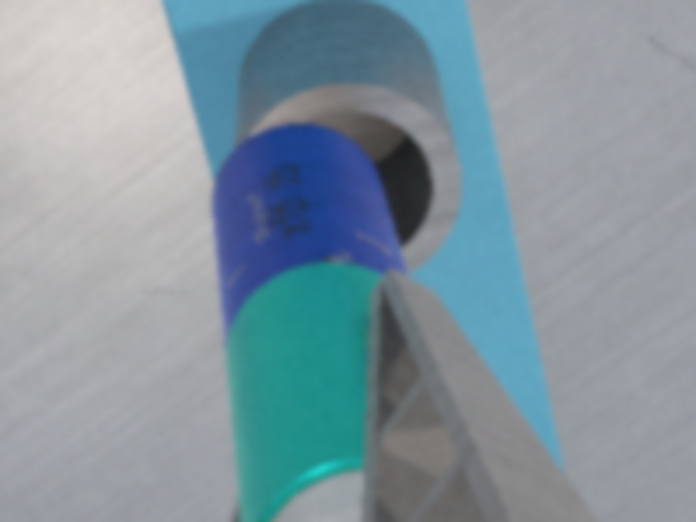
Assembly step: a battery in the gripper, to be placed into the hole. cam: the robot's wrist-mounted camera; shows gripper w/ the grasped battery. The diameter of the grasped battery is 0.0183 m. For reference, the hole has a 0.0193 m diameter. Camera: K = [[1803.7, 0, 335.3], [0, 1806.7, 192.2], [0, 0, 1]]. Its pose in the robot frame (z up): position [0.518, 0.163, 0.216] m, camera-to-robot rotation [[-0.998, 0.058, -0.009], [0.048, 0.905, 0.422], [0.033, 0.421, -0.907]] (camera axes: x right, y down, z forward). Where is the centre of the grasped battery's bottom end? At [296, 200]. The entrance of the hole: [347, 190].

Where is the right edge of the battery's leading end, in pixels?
[381, 192]
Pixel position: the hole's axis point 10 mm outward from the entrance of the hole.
[351, 229]
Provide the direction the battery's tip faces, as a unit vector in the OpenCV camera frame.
[-0.10, -0.41, 0.91]
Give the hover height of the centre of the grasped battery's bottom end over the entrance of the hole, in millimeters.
9 mm
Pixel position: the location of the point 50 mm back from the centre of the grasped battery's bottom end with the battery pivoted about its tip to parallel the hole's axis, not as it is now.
[304, 459]
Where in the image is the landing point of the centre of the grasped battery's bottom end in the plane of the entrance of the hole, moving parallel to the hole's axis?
[295, 166]
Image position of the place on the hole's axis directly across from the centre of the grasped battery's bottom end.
[351, 224]
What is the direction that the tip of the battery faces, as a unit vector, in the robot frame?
[0.07, 0.00, -1.00]
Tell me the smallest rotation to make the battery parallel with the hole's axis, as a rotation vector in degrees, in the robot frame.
[0, 4, 0]
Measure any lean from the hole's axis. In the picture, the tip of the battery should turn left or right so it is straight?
right
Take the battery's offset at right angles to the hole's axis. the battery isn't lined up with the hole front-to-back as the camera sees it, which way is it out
forward, toward the camera
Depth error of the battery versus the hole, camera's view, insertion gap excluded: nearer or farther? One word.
nearer
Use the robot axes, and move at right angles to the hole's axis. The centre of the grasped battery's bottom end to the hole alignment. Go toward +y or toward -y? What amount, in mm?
+y, 3 mm
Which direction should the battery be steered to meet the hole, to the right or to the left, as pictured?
It should be steered to the right.
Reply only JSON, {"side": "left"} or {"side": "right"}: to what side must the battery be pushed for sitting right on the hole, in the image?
{"side": "right"}
